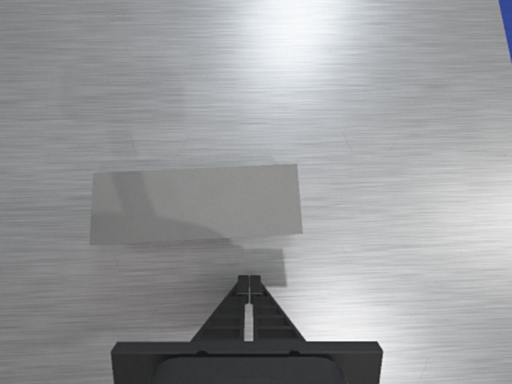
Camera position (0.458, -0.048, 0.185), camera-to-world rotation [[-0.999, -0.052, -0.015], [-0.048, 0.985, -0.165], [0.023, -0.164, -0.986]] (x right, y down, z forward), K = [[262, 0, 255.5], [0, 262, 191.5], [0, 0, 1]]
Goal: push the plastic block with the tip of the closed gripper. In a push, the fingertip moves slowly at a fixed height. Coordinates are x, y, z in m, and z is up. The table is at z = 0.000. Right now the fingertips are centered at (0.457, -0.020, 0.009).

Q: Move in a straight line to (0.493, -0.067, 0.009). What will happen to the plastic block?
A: It slides along with almost no turn.

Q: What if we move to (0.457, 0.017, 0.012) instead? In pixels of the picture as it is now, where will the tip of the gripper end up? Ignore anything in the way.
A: (246, 342)
